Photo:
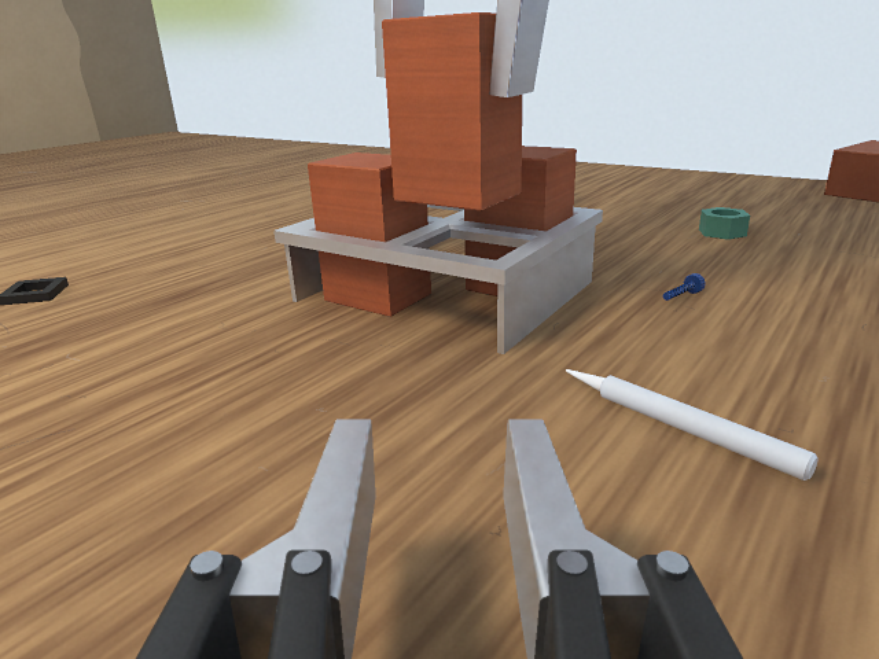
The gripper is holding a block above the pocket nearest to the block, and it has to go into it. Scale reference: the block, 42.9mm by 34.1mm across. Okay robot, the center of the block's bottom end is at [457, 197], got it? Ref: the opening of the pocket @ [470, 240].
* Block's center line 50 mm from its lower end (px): [454, 71]
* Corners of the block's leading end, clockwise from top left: [396, 200], [439, 186], [518, 194], [480, 210]
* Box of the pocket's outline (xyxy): [407, 225, 532, 258]
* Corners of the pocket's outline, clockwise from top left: [407, 244], [450, 225], [532, 236], [494, 258]
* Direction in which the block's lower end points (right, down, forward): [0.04, 0.91, 0.42]
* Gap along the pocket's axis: 18.8 mm
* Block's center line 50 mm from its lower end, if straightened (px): [454, 71]
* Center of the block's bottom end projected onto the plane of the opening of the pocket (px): [459, 240]
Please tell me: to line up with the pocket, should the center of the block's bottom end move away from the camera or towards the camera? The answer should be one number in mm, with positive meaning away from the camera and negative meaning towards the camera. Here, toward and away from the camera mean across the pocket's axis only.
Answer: -0.9
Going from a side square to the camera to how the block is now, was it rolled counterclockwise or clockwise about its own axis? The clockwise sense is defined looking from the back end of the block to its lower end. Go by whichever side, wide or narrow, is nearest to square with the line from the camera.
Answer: Clockwise
